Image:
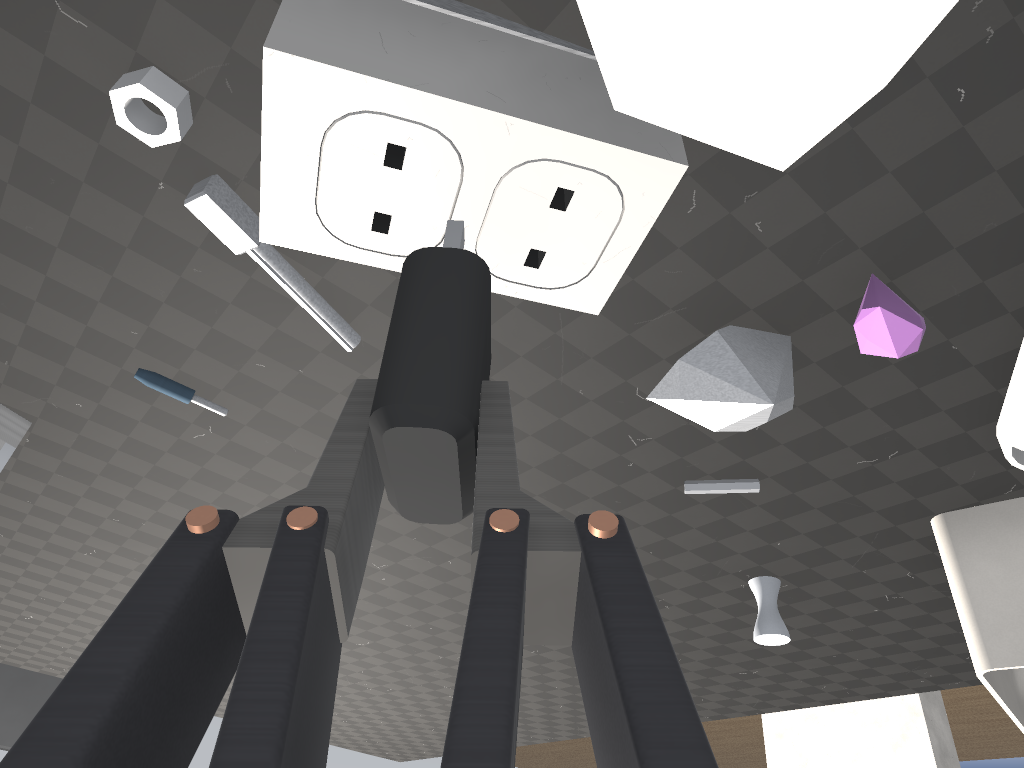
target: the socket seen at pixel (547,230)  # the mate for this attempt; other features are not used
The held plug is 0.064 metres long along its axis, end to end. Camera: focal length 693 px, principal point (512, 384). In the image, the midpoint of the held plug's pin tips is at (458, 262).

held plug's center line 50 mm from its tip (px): (434, 422)
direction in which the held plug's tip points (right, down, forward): [0.05, -0.79, 0.61]
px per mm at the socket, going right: 3.7
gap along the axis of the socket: 15.0 mm
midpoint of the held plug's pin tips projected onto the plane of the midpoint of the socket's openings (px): (461, 223)
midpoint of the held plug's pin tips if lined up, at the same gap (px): (549, 269)
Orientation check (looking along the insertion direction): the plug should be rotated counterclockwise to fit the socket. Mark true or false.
False
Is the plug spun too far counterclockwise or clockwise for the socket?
Counterclockwise
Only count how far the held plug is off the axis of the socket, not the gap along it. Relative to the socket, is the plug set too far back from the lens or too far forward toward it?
Too far forward toward the lens, 1.8 mm.
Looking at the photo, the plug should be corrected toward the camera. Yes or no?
No
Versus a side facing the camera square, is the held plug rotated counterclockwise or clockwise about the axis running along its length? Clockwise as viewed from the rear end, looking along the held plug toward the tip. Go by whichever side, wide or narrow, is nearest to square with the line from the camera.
counterclockwise
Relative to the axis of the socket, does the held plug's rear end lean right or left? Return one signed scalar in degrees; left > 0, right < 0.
+3
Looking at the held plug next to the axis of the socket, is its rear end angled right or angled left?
left
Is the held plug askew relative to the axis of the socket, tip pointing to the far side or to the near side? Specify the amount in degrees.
far side, 1°
